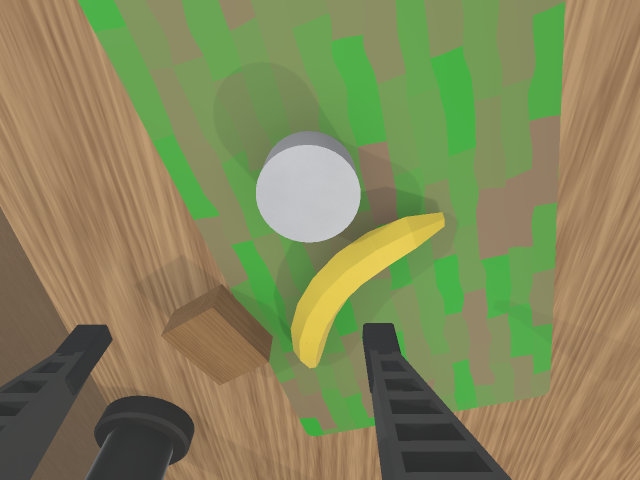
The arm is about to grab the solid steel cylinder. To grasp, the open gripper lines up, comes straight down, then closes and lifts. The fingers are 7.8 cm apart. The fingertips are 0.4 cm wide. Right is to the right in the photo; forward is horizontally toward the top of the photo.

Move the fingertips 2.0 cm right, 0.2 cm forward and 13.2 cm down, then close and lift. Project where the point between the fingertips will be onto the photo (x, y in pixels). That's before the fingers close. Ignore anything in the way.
(310, 178)

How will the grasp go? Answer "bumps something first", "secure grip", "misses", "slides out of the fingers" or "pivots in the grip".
secure grip

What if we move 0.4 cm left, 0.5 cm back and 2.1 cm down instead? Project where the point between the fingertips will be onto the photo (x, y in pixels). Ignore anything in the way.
(238, 300)

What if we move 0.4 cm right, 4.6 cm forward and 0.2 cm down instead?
(234, 190)
